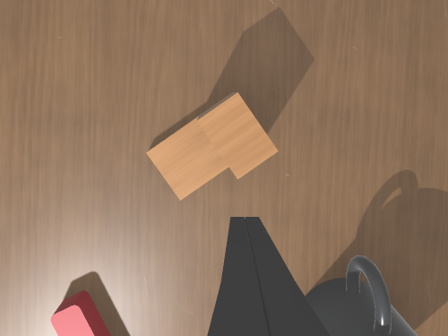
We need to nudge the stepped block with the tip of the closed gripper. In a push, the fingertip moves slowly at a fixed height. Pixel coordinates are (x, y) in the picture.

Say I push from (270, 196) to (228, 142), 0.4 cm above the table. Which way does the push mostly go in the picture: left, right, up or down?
up

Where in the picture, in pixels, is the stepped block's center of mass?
(224, 137)

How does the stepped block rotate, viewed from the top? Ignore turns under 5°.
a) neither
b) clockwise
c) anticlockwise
a
